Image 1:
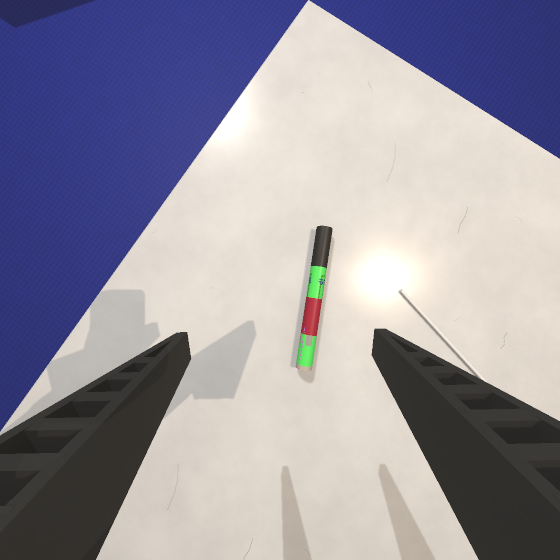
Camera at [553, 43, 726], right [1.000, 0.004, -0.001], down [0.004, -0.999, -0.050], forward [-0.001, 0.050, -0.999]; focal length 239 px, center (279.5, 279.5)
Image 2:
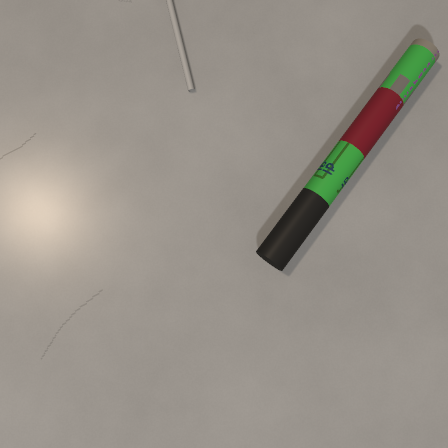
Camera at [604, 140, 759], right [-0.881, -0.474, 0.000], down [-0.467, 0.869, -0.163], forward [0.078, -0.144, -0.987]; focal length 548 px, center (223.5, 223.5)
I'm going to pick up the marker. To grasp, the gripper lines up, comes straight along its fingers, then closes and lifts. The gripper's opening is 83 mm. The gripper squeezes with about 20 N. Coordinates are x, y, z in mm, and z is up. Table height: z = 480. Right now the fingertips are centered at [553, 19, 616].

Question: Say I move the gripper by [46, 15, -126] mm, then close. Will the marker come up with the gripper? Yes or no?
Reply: Yes

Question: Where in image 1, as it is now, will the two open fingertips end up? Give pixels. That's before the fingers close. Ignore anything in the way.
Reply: [285, 301] and [370, 300]

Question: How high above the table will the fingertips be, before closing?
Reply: 11 mm
